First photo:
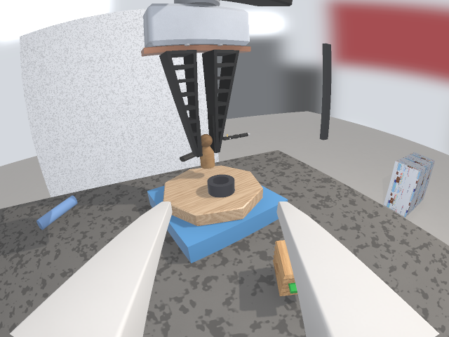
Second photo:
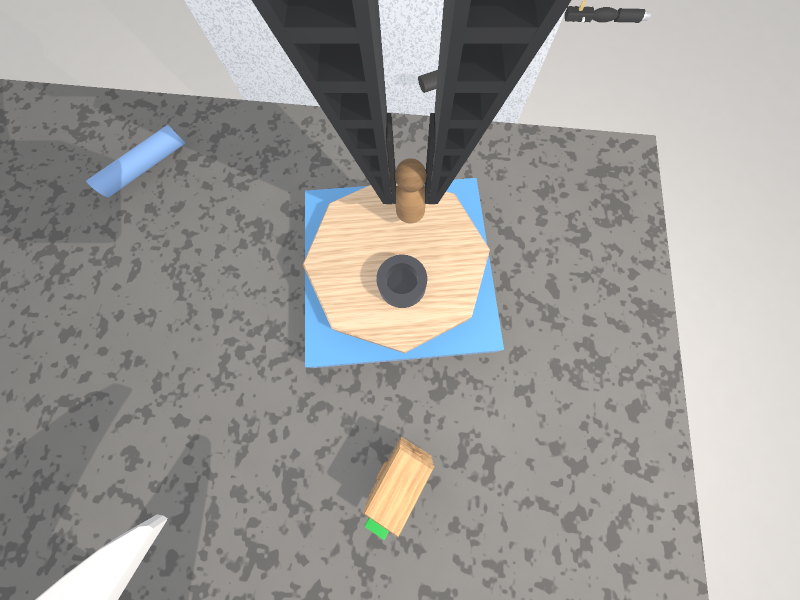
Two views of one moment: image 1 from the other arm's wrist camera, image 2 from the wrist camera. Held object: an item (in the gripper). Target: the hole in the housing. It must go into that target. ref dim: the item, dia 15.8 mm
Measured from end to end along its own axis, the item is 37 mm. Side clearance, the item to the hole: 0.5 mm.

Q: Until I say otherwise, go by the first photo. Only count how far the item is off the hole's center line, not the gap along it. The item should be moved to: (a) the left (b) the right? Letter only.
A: b
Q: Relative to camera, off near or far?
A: Far
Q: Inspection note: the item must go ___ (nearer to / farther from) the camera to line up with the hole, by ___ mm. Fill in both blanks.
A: Nearer to, 37.0 mm
